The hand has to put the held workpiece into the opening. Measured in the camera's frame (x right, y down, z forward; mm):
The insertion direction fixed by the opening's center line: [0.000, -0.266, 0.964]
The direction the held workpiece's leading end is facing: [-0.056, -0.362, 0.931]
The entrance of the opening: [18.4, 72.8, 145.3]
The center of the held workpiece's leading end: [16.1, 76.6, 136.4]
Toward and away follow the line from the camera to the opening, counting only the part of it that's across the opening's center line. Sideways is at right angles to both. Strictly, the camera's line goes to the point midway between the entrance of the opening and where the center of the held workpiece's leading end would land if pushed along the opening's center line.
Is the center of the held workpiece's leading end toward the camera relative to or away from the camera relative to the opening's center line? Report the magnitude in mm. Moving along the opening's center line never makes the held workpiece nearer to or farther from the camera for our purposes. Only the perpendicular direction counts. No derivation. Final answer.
away, 1 mm

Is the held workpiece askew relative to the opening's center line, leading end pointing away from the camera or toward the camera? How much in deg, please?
toward, 6.3°

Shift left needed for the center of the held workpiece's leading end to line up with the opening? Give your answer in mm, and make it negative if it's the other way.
-2

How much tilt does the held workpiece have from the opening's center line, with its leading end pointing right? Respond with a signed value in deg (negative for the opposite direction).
-2.3
